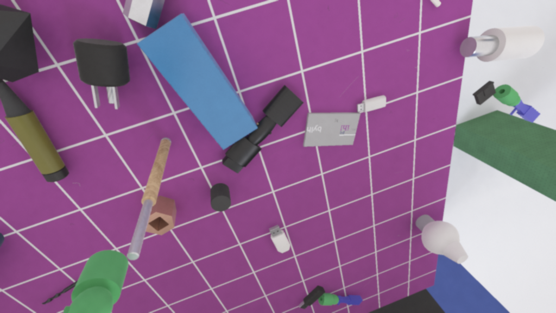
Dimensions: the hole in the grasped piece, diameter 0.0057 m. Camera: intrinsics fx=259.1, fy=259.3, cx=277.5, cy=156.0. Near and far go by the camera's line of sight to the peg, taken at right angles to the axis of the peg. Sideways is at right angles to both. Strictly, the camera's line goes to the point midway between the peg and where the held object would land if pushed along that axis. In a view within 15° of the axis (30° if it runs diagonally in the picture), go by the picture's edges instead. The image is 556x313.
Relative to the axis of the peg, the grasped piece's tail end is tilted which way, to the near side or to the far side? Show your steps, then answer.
Leading end at (107,264)
20 mm back along its center line: (94,300)
If it were straight, that would be at (92,306)
The difference has a component of 5.4 px to the near side
At about 1.67 px/mm, that's 5.4 / 1.67 = 3.2 mm
Its tail end leans asin(3.2 / 20) = 9° that way, so its leading end points to the far side
So: Near side
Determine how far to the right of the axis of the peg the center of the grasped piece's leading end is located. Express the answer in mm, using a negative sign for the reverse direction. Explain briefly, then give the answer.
Leading end at (107,264), peg at (132,256)
Gap along the axis ≈ 1.5 mm
Pushed straight on, it lands at (108,262)
Its miss has a component of 21.5 px left
Scale that way ≈ 2.36 px/mm
Offset = 21.5 / 2.36 = 9.1 mm
So: -9.1
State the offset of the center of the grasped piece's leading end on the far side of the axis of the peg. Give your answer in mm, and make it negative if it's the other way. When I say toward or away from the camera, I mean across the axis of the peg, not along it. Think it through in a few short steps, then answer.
Leading end at (107,264), peg at (132,256)
Gap along the axis ≈ 1.5 mm
Pushed straight on, it lands at (108,262)
Its miss has a component of 8.1 px to the far side
Scale that way ≈ 1.54 px/mm
Offset = 8.1 / 1.54 = 5.3 mm
So: 5.3
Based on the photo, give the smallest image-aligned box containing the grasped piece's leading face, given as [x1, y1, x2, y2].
[86, 249, 128, 279]
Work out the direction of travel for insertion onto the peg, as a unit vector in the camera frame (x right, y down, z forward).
[-0.24, -0.48, 0.85]
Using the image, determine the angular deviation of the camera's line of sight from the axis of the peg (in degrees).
49 degrees
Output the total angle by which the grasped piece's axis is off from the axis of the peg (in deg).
9 degrees
